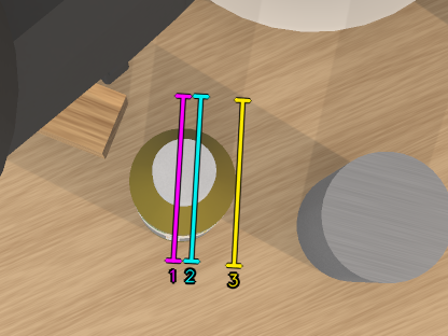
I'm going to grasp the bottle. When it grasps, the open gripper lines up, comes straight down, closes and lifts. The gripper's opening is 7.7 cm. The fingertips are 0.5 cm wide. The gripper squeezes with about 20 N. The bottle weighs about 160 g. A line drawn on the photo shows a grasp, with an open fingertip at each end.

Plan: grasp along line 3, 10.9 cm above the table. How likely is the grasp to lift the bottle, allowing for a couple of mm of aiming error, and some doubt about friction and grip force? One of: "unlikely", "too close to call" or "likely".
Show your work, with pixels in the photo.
Open fingertips: (234, 265) and (242, 100)
Way in: clear.
Between the pads: nothing. They close 0.9 cm to the side of it.
Answer: unlikely
